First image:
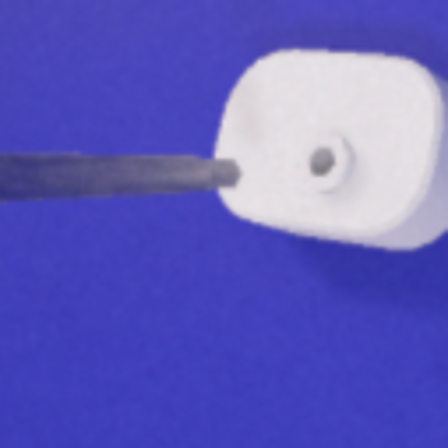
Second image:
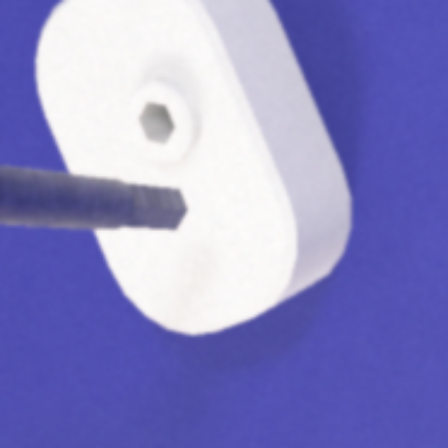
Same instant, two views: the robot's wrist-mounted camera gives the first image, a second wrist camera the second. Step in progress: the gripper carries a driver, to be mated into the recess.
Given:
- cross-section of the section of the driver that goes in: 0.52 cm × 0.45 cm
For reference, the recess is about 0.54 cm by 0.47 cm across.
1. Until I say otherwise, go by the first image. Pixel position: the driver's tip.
[227, 173]
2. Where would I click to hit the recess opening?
[321, 161]
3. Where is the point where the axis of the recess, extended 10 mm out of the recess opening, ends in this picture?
[281, 144]
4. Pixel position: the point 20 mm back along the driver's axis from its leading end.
[156, 174]
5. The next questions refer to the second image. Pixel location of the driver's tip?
[169, 209]
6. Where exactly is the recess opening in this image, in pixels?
[156, 123]
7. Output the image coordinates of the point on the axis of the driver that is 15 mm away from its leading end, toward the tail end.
[82, 201]
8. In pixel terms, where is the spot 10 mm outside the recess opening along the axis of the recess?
[96, 143]
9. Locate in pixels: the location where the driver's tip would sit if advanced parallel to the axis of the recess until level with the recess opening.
[222, 186]
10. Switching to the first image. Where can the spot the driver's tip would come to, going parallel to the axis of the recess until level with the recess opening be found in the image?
[266, 187]
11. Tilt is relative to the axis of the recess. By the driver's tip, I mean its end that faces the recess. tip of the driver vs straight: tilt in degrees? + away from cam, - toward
+17°
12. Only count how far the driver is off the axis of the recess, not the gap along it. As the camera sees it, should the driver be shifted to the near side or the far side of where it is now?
the near side
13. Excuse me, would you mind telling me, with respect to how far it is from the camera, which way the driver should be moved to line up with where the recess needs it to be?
Nearer the camera
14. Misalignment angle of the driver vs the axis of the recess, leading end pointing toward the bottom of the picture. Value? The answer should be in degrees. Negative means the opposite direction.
-9
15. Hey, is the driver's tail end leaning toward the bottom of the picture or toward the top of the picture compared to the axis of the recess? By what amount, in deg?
9° down
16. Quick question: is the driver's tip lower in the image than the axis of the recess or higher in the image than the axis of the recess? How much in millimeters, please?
6.8 mm lower
